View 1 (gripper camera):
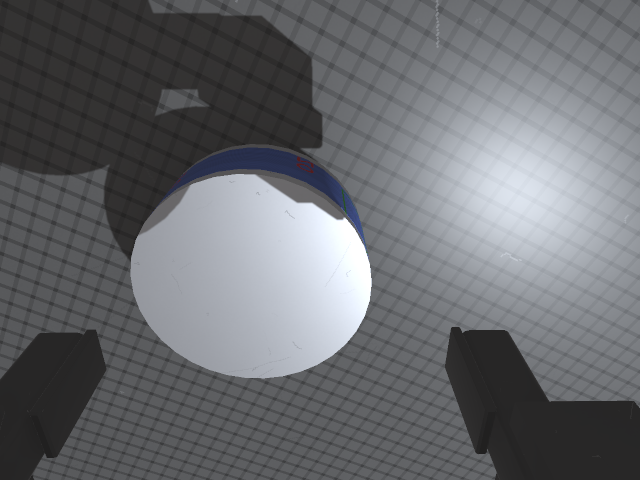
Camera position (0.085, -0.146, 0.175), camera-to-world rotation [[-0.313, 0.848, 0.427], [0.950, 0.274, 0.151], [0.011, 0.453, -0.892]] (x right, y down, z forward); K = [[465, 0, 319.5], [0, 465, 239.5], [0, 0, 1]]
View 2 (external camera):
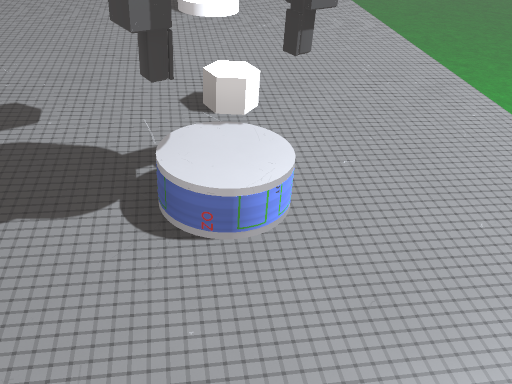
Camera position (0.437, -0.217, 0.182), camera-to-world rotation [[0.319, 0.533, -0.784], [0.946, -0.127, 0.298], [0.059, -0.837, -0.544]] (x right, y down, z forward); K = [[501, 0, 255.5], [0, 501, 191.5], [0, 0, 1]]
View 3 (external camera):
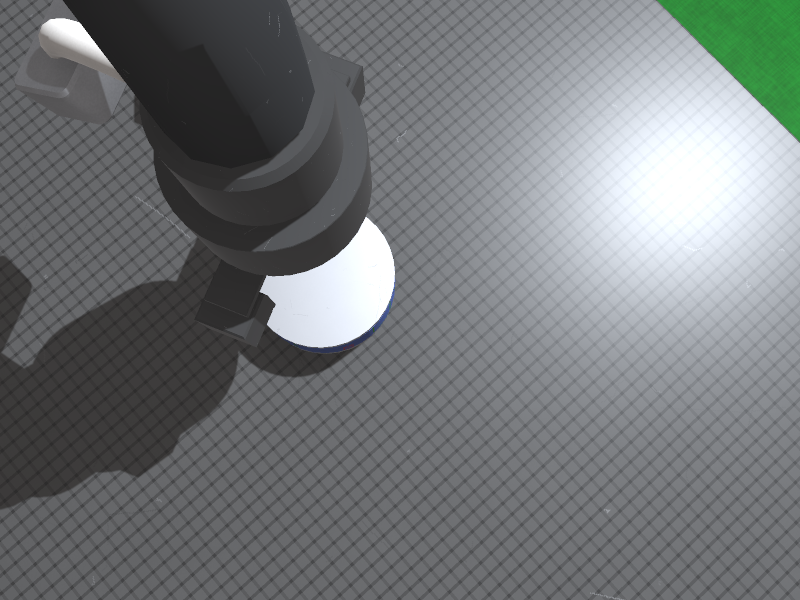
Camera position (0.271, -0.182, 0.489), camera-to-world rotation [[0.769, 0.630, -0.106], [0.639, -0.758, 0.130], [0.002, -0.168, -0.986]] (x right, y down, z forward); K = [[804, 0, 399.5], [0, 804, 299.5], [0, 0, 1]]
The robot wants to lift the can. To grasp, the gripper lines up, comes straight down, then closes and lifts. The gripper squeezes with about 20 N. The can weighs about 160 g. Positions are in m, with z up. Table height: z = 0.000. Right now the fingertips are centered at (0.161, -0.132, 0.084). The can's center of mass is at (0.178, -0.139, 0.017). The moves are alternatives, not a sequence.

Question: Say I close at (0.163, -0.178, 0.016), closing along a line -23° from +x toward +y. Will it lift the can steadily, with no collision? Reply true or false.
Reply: false

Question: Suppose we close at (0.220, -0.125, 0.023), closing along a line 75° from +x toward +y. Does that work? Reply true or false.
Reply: false
